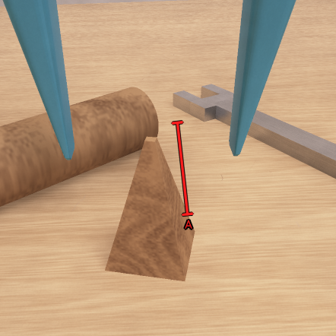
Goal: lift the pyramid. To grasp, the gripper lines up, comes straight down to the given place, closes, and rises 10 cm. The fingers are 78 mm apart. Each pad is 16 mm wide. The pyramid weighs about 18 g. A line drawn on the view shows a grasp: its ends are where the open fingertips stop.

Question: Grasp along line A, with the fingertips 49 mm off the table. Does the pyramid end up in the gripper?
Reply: No.
